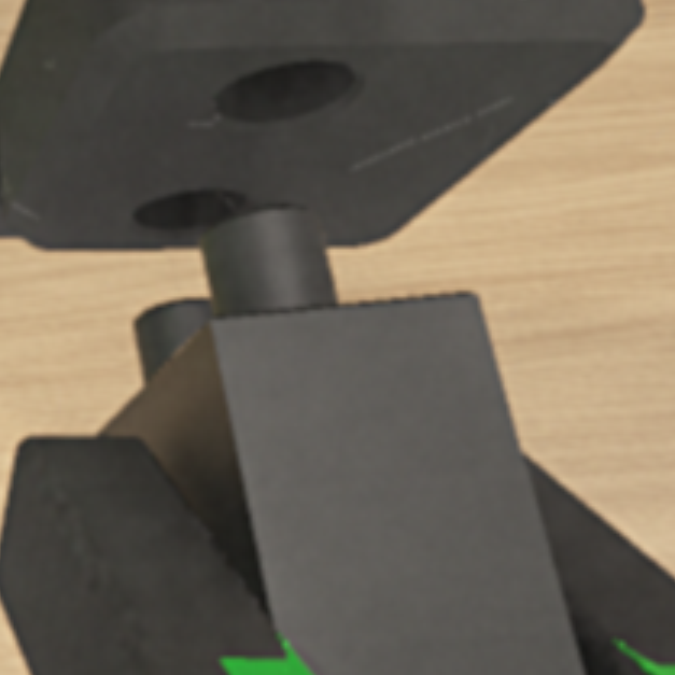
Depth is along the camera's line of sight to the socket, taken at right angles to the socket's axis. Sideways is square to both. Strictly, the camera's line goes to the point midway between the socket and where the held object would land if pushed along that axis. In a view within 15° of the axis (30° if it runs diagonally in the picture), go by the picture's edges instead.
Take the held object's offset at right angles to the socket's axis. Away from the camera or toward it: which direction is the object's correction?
Toward the camera.
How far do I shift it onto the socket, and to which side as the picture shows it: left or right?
2 mm to the right
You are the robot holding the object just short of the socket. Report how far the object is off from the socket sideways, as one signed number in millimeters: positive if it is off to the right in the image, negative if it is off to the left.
-2 mm
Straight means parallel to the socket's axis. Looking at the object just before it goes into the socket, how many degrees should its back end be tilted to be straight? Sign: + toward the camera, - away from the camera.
+4°
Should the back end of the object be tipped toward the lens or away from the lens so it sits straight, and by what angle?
Toward the lens, 4°
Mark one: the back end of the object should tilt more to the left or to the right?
left
